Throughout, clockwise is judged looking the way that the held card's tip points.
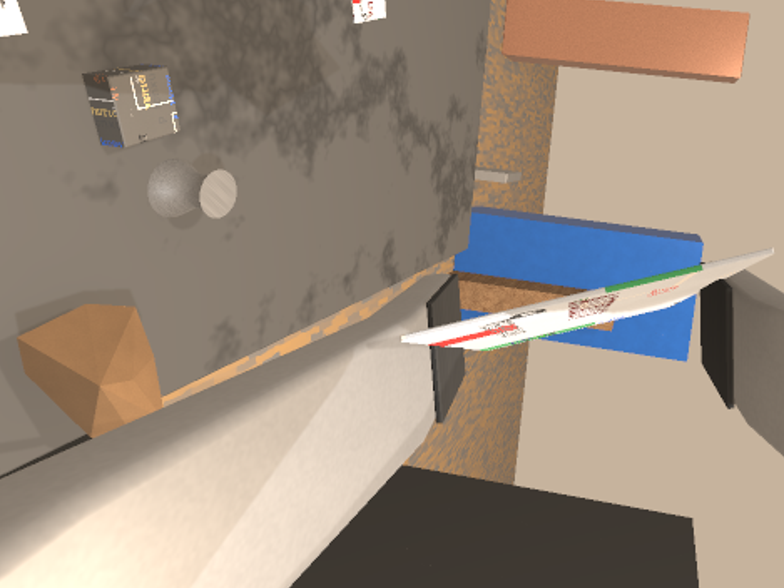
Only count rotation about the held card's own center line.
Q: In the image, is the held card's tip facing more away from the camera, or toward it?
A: away
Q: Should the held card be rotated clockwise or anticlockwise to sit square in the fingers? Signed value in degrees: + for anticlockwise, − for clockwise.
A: -11
